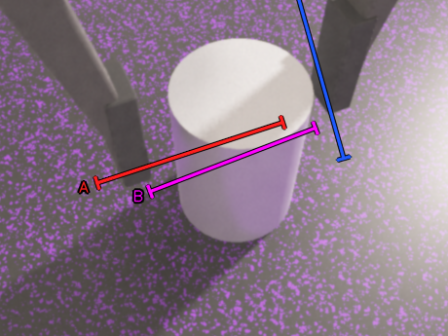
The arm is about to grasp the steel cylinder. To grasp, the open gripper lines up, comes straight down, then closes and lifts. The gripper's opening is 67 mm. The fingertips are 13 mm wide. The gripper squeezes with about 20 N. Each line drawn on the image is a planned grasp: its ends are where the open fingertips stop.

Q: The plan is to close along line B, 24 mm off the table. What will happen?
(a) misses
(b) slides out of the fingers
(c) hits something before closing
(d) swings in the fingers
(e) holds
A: e
